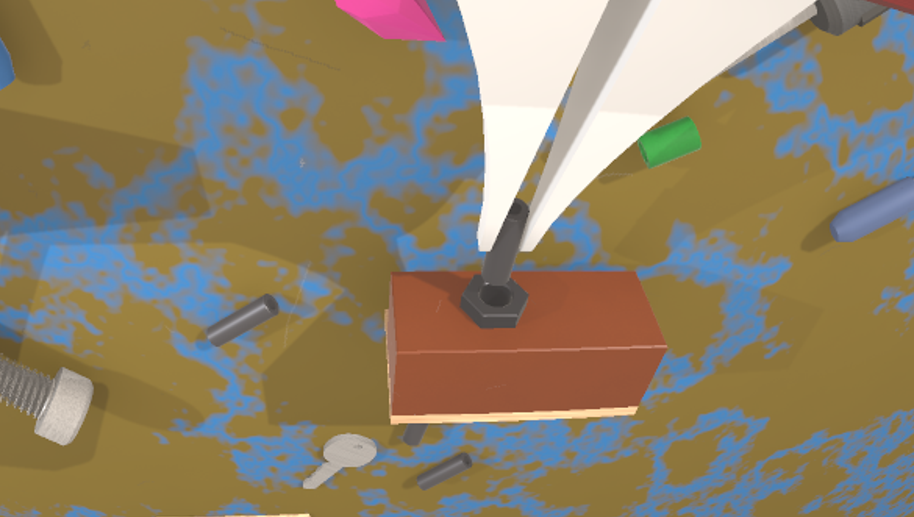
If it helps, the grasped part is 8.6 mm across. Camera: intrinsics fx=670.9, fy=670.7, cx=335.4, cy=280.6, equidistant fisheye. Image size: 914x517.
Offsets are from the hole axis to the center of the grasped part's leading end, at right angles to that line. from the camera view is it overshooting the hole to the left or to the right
to the left
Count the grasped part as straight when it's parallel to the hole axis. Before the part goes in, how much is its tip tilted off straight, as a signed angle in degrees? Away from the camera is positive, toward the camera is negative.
+11°
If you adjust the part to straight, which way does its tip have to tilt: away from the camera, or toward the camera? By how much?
Toward the camera, 11 degrees
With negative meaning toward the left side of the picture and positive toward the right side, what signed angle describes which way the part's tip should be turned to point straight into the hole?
+3°
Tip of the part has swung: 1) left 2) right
1
